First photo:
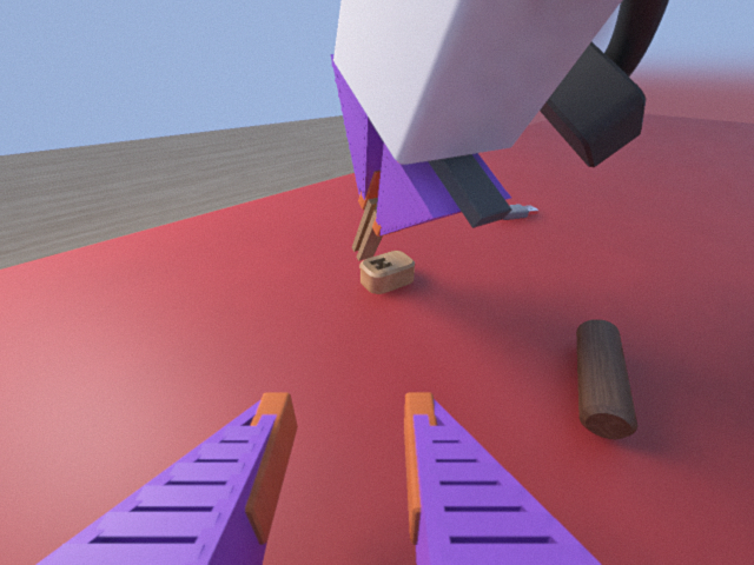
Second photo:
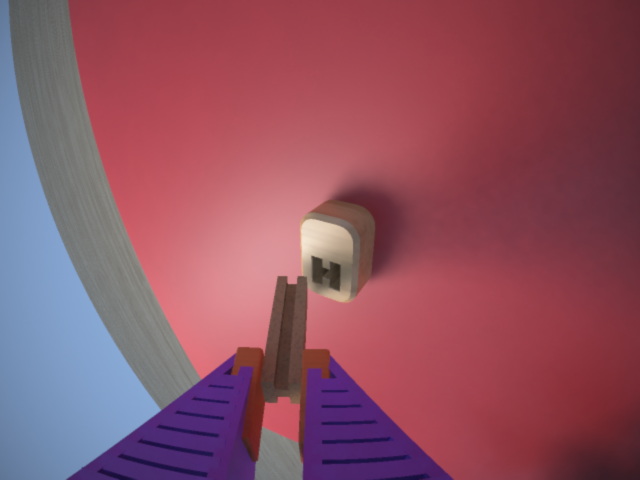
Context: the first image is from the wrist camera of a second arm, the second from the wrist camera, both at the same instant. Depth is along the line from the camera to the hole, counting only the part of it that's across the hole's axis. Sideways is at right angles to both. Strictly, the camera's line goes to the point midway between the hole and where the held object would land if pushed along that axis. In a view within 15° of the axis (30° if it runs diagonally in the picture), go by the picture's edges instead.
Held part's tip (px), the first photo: [362, 252]
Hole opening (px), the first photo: [381, 263]
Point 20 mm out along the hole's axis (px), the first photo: [381, 233]
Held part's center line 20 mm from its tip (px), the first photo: [370, 233]
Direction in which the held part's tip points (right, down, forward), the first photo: [-0.28, 0.45, 0.85]
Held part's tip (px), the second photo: [293, 287]
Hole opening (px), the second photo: [325, 273]
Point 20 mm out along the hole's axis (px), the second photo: [291, 307]
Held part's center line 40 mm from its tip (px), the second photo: [283, 381]
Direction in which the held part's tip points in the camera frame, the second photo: [0.00, -0.51, 0.86]
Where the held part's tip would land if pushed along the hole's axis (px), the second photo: [300, 280]
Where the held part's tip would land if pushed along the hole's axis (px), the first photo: [362, 258]
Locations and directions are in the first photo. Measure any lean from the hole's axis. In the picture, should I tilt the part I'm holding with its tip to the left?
No
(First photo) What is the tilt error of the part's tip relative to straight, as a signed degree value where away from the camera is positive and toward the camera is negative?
+28°
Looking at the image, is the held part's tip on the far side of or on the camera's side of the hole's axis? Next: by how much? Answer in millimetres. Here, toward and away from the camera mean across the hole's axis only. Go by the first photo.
Far side, 5.7 mm
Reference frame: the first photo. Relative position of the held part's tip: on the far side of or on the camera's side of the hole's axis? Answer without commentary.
Far side
